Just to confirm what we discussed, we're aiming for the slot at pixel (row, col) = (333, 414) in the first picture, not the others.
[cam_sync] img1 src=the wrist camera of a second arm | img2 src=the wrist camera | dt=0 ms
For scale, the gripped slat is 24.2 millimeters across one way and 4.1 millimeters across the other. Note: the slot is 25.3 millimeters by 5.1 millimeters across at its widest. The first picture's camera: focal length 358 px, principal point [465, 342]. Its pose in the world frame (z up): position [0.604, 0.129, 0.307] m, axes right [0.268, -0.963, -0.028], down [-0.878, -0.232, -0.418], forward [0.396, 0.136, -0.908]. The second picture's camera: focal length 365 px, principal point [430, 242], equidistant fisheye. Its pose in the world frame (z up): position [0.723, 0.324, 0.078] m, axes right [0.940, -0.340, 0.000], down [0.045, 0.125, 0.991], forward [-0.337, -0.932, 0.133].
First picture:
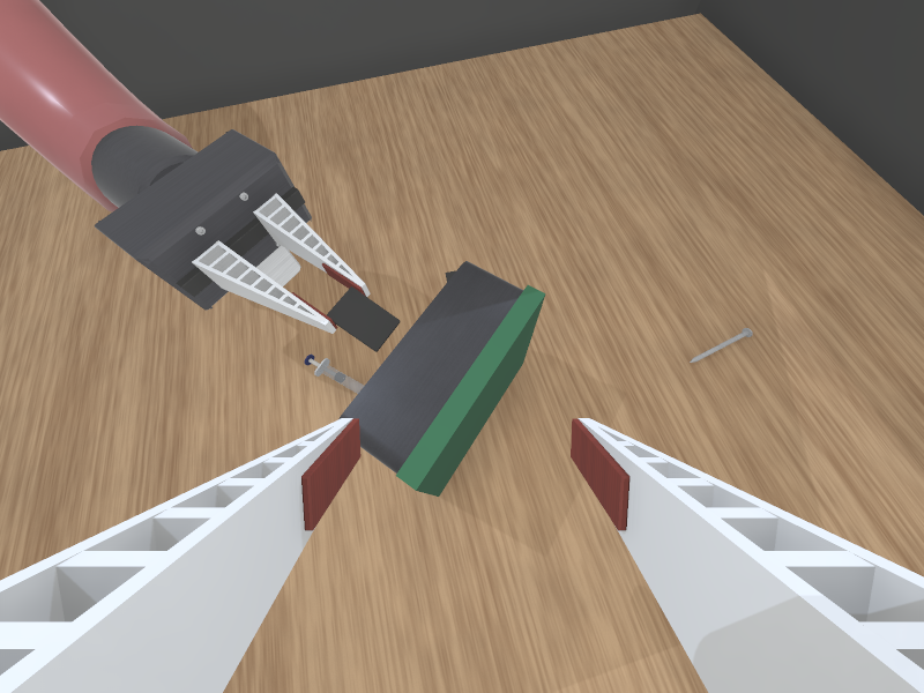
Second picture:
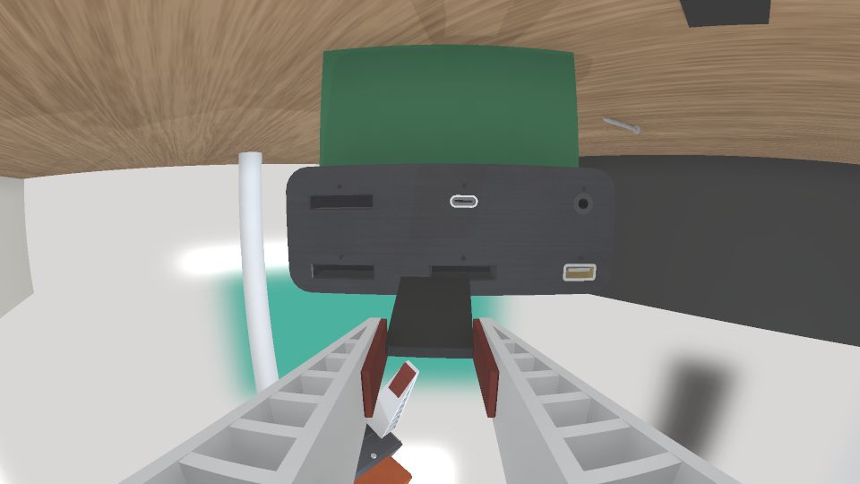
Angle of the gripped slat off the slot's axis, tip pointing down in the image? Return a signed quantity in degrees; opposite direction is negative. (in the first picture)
+3
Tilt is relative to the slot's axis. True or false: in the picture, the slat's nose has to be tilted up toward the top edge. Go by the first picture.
True
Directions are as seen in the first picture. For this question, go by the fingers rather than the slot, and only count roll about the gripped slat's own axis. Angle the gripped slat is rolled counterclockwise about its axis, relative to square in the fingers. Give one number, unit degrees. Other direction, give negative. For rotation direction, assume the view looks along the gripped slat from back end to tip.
+1
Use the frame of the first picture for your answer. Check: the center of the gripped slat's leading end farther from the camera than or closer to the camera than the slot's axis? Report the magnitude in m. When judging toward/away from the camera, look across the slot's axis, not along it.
0.003 m closer
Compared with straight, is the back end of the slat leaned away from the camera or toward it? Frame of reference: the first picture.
Toward the camera
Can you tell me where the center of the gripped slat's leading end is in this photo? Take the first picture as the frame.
[388, 336]
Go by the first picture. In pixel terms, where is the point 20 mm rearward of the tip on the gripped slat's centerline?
[361, 317]
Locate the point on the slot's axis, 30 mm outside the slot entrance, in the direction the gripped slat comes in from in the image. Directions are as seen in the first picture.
[376, 310]
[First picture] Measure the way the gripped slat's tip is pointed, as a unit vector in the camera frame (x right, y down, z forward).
[0.81, 0.58, 0.06]
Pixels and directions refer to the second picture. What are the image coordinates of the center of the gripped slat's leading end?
[435, 281]
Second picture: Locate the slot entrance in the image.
[463, 273]
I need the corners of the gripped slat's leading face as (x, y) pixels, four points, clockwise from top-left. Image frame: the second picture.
[401, 276], [469, 277], [469, 286], [401, 285]
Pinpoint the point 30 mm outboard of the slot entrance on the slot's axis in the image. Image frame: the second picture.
[468, 294]
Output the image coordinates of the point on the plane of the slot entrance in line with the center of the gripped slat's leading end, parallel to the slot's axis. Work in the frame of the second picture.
[435, 274]
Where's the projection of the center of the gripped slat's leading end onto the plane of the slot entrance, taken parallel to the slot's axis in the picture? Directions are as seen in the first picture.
[403, 345]
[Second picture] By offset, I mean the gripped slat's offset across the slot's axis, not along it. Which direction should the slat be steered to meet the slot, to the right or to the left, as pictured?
It should be steered to the right.
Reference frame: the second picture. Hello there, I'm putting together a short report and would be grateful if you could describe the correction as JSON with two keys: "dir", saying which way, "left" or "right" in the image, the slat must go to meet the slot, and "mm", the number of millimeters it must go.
{"dir": "right", "mm": 11}
